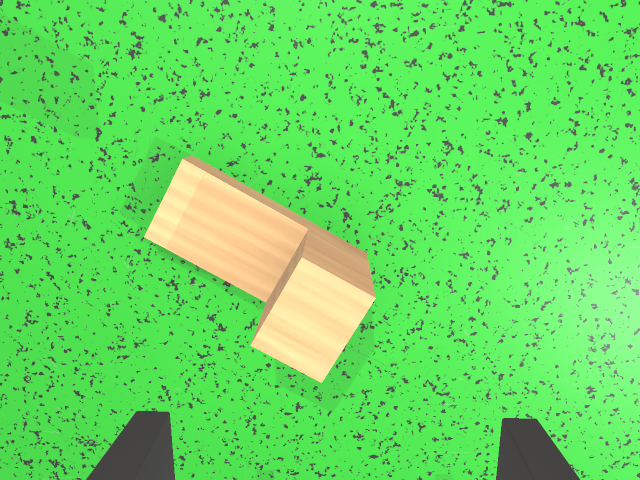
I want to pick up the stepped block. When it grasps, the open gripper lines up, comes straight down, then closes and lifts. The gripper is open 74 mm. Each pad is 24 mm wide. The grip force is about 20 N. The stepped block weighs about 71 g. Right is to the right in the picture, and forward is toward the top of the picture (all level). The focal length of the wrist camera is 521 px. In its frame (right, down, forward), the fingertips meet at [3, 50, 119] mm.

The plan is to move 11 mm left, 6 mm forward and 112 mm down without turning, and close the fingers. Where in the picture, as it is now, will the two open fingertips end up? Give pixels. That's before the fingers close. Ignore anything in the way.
[226, 277] and [396, 279]

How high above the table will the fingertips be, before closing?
28 mm

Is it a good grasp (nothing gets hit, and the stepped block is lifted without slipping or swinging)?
Yes
